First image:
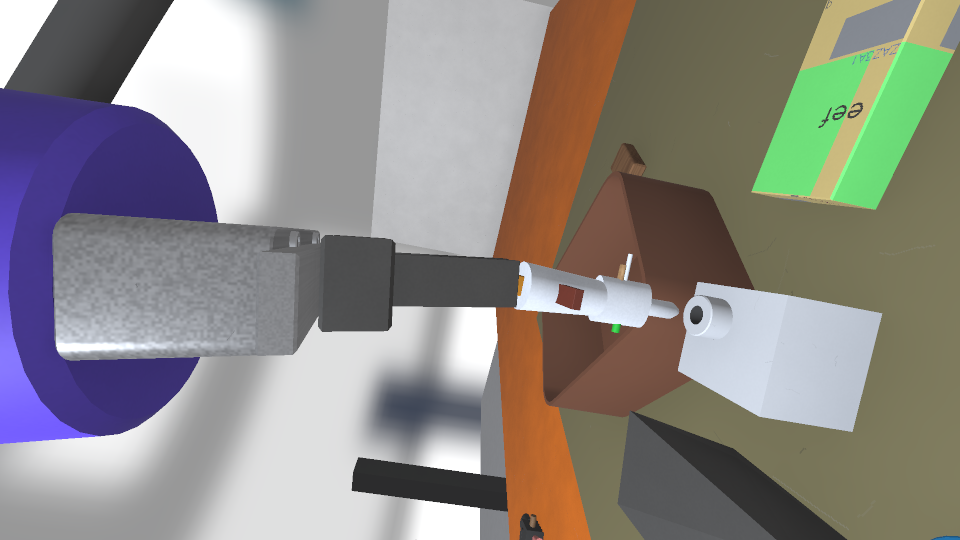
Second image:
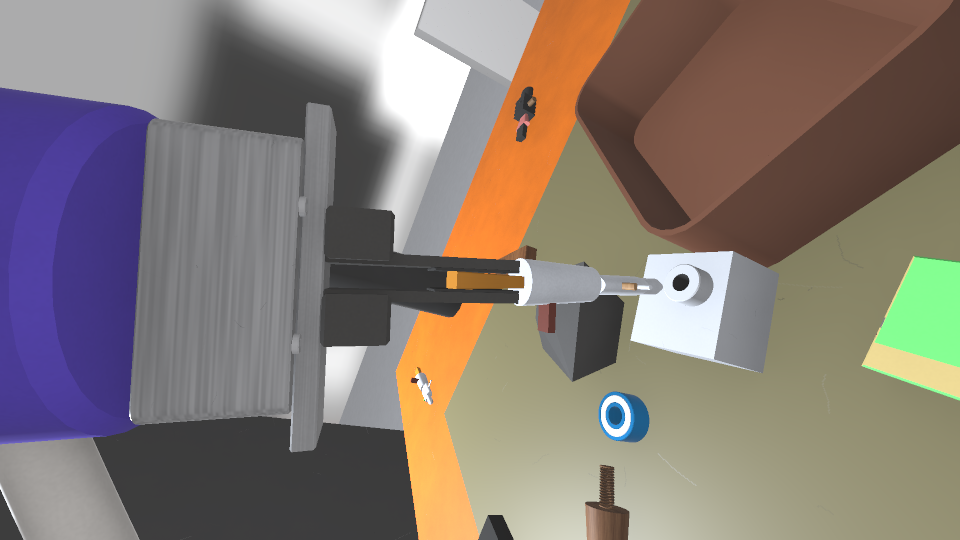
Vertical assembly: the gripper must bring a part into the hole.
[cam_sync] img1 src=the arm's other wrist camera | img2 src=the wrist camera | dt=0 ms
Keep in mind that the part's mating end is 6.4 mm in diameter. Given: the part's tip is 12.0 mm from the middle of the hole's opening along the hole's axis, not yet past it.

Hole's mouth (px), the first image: (696, 315)
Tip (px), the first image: (675, 311)
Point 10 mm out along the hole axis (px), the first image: (672, 310)
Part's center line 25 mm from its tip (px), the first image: (622, 302)
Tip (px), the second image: (659, 286)
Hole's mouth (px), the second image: (680, 282)
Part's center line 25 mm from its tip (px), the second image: (612, 285)
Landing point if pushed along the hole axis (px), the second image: (679, 294)
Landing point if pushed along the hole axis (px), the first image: (705, 316)
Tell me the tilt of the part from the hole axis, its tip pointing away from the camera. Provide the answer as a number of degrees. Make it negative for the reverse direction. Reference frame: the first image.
+13
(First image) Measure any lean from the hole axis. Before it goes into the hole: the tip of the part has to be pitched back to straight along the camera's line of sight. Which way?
Toward the lens
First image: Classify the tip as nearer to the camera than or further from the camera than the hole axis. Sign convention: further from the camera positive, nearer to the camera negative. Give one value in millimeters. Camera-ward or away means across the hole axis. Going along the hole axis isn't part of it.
-5.1
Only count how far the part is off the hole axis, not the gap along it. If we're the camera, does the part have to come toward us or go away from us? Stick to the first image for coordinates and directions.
away from us
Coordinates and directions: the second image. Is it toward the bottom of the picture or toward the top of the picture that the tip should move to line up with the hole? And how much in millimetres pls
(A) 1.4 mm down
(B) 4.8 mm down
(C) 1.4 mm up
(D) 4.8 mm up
D
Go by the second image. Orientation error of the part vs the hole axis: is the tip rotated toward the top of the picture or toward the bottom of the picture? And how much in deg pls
13° up
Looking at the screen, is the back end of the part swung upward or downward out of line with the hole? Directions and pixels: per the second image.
downward
